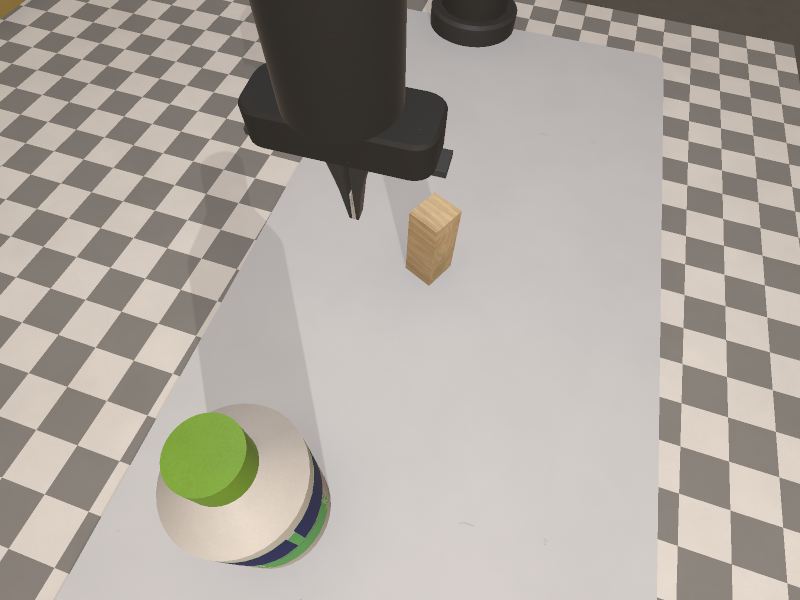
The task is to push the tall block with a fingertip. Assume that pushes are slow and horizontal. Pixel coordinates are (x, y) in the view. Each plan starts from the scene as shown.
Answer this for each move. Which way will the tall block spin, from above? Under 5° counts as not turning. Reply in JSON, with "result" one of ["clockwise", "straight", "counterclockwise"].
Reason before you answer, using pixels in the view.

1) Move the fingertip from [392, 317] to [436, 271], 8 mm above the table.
Center of mass: [431, 241]
Looking along the push, its line passes 10 mm right of the center of mass.
Pushing on the right turns it counterclockwise.
Answer: {"result": "counterclockwise"}

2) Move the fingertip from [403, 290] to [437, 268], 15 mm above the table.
Center of mass: [431, 241]
Looking along the push, its line passes 13 mm right of the center of mass.
Pushing on the right turns it counterclockwise.
Answer: {"result": "counterclockwise"}
